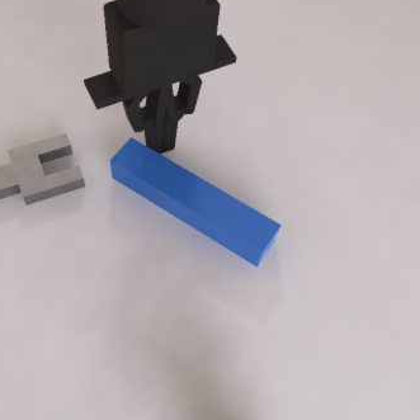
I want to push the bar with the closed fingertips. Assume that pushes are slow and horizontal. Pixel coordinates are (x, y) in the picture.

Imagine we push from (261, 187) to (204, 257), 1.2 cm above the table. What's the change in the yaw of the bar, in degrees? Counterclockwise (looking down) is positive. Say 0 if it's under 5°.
-42
